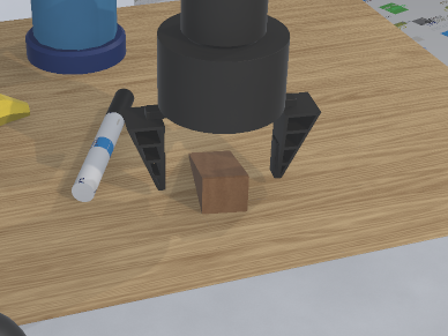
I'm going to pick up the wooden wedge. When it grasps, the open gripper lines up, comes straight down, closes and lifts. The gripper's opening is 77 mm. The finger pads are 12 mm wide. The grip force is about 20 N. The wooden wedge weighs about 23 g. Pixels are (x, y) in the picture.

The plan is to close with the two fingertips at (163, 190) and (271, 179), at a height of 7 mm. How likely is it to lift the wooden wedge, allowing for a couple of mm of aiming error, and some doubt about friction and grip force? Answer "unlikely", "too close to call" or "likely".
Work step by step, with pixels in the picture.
Way in: clear.
The fingers overlap it by 16 mm from their tips.
Width at the pads: 31 mm
Once gripped, the pads press on it head-on.
Weight: about 23 g
Center of mass: (219, 178), 4 mm horizontally from the middle of where it's gripped
The pads can hold that.
Answer: likely
